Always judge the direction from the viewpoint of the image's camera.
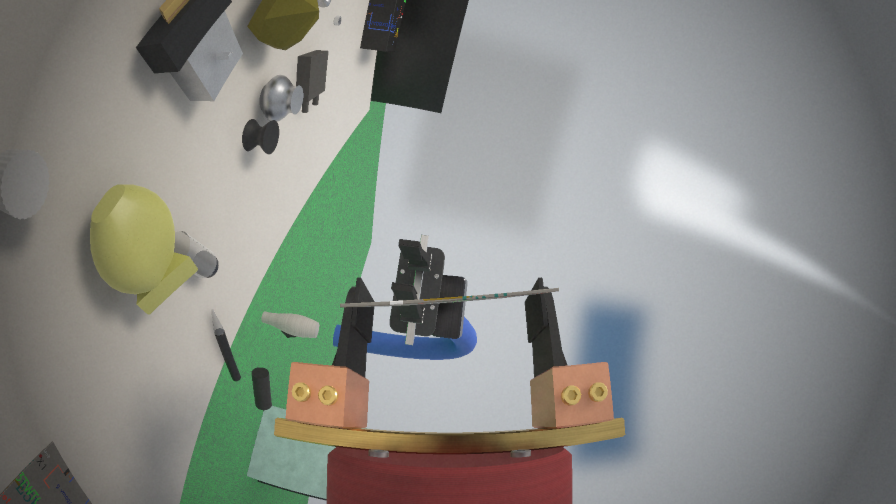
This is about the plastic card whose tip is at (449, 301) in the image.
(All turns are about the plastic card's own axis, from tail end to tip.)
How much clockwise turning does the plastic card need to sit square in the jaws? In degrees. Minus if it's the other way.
4
